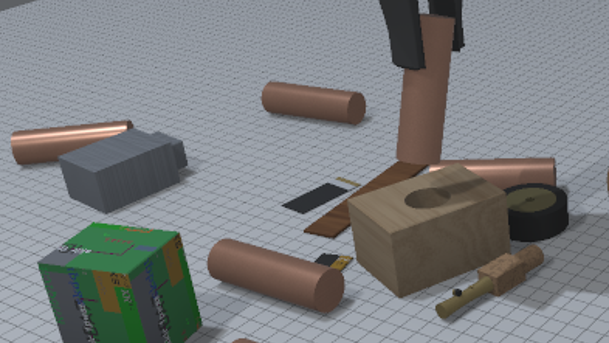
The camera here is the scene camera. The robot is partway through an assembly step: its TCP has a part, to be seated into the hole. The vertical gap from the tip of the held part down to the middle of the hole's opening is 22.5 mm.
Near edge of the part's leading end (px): (419, 164)
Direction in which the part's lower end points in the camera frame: [-0.13, 0.96, 0.24]
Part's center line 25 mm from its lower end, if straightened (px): (412, 116)
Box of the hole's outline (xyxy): [404, 187, 450, 208]
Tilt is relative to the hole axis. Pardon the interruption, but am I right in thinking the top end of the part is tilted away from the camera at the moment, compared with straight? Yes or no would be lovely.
Yes
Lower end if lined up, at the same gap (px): (423, 160)
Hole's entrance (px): (427, 198)
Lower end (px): (418, 160)
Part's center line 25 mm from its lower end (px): (422, 113)
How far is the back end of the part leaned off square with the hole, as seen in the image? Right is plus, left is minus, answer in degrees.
12°
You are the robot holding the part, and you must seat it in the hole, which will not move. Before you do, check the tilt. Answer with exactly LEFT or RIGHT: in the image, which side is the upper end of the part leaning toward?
RIGHT
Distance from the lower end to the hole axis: 2.9 mm
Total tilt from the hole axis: 18 deg
